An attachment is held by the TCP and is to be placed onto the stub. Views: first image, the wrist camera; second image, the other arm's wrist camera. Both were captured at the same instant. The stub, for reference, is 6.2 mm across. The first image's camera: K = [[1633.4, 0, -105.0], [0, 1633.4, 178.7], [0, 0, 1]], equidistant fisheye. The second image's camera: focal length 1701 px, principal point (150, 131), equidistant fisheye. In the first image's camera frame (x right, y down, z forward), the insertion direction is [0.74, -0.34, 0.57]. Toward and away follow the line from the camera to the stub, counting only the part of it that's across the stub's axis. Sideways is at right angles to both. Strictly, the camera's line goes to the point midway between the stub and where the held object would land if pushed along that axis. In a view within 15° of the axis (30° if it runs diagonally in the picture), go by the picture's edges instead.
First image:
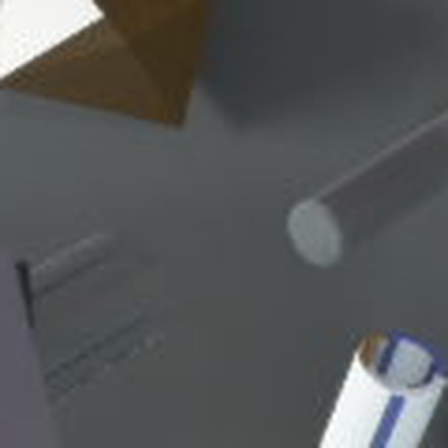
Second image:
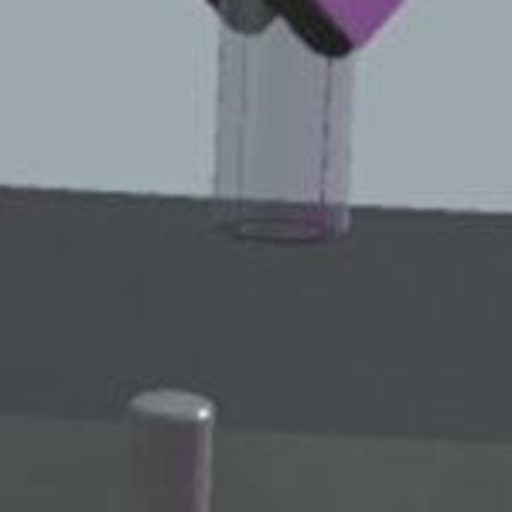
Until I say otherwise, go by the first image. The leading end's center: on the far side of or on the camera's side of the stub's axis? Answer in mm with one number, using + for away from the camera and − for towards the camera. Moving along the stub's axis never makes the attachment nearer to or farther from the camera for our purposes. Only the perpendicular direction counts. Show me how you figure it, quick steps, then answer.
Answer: The first image: leading end at (127, 285), stub at (314, 235)
The second image: leading end at (279, 230), stub at (171, 402)
Let g be the gap along the axis, d the offset away from the first image's camera, and s the offset downward in the first image
s ≈ -4.9 mm
In the first image it looks 16.4 mm out along the axis: 0.68 g + 0.73 d + 0.02 s = 16.4
In the second image it looks 13.7 mm out along the axis: 0.95 g + 0.3 d + 0.08 s = 13.7
Solving: g = 10.9 mm, d = 12.4 mm
Answer: 12.4
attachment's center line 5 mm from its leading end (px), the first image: (89, 308)
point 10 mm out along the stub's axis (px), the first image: (245, 280)
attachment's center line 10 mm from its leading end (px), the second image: (285, 103)
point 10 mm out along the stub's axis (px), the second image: (177, 270)
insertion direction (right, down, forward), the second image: [-0.04, 0.99, 0.16]
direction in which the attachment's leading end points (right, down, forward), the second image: [-0.03, 0.99, 0.14]
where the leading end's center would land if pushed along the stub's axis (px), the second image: (271, 364)
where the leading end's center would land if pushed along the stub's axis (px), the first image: (204, 240)
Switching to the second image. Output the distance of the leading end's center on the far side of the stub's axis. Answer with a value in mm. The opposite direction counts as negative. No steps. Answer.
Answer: 10.9
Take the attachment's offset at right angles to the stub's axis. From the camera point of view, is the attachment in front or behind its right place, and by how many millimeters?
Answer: Behind, 10.9 mm
